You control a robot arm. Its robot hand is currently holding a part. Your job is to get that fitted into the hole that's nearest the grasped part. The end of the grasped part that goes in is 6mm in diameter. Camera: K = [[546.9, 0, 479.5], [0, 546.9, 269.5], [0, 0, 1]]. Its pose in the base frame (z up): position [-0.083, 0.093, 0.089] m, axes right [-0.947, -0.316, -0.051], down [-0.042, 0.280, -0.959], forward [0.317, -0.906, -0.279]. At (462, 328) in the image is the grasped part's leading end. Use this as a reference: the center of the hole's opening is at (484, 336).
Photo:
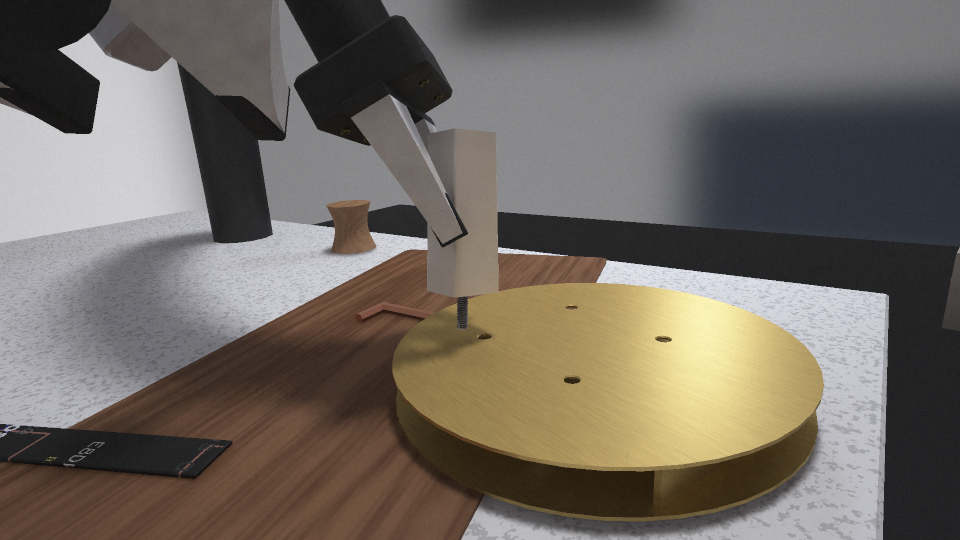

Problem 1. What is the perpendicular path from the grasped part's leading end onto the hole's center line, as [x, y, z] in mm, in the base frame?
[-11.1, -2.1, 0.0]

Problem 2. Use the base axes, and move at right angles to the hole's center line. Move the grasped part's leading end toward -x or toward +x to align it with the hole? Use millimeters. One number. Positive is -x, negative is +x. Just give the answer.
11.1

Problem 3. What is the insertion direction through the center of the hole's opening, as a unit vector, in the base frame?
[0.00, 0.00, -1.00]

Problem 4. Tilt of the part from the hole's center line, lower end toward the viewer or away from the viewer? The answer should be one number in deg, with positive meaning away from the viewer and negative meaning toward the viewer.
-9

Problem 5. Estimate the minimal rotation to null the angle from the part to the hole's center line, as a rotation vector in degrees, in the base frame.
[-10, 0, 0]

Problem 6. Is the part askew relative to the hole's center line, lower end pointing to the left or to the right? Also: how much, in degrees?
3° left

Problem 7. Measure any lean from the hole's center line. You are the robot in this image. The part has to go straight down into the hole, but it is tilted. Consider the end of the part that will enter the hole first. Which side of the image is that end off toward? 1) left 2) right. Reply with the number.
1

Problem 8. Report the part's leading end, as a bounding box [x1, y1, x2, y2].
[456, 327, 468, 329]

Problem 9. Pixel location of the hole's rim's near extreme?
(484, 338)

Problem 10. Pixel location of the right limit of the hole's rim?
(491, 335)

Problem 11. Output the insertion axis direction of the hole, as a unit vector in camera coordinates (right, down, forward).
[0.05, 0.96, 0.28]

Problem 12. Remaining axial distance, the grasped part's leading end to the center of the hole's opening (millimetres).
4.3 mm

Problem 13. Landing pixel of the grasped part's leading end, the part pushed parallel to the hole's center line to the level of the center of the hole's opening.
(462, 336)

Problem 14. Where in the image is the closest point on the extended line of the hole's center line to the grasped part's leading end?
(484, 328)
